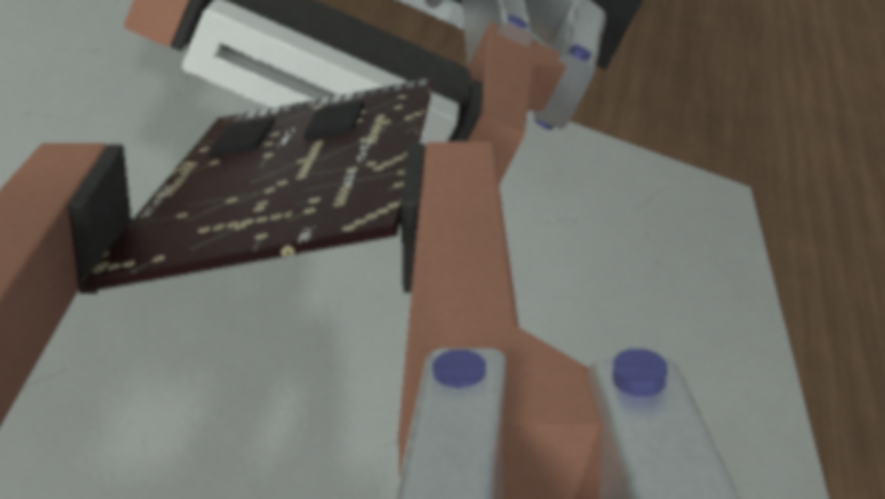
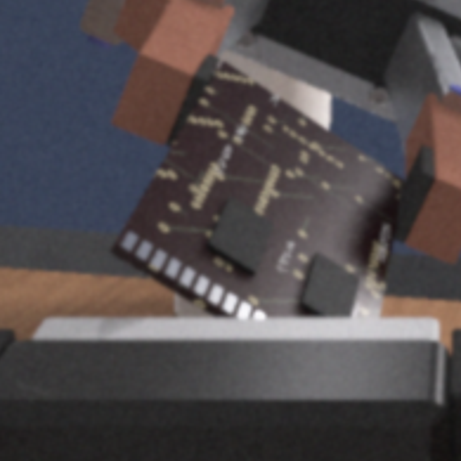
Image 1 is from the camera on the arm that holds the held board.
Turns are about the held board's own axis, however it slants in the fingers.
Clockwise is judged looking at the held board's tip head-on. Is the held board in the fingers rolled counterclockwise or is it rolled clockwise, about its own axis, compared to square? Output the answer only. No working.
clockwise
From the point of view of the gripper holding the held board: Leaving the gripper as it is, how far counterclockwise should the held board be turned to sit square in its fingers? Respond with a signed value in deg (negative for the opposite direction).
-11
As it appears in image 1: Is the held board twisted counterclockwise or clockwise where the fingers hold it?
counterclockwise
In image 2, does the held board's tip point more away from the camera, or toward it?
toward
